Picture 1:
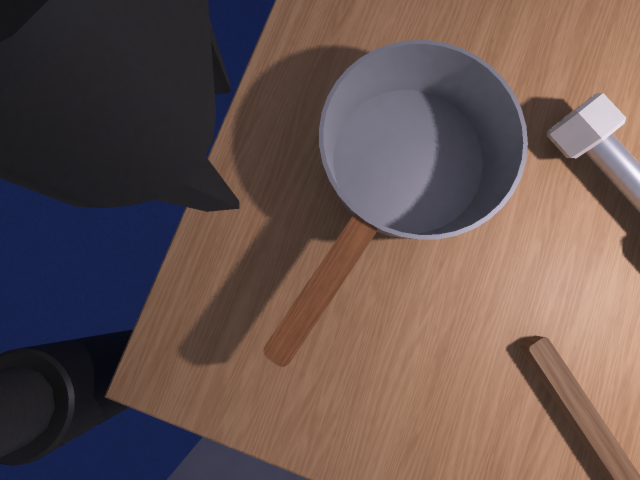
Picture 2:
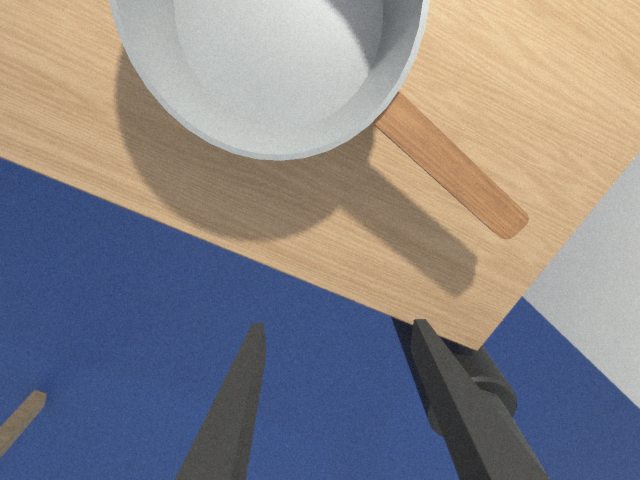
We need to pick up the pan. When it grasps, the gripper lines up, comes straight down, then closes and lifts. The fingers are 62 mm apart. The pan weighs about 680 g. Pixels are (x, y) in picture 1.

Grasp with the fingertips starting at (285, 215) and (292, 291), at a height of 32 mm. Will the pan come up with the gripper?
No.
